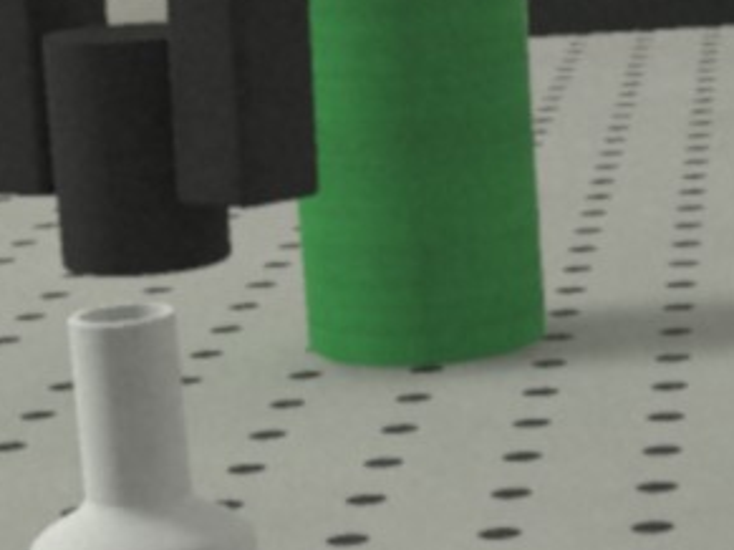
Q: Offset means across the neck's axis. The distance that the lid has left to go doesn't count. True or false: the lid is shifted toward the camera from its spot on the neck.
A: True
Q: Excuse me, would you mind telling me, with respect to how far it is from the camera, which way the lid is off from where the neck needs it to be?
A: Too near the camera
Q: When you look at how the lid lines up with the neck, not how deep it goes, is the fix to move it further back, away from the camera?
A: Yes
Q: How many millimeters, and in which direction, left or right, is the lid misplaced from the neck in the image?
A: 2.9 mm, right
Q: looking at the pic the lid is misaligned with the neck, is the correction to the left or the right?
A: to the left
